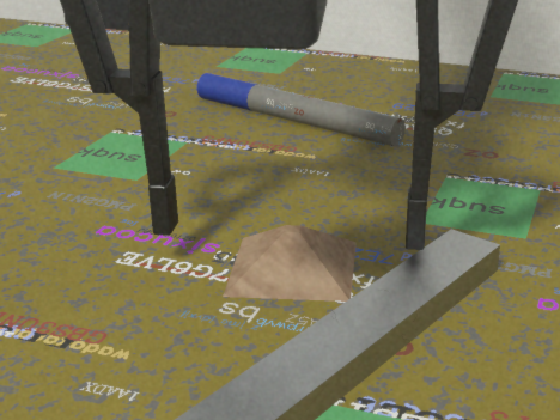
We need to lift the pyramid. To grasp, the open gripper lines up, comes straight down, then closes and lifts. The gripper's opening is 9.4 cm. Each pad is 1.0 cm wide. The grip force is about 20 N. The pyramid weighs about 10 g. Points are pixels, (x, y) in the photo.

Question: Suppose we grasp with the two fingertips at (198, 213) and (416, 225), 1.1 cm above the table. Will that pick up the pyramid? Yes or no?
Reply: No
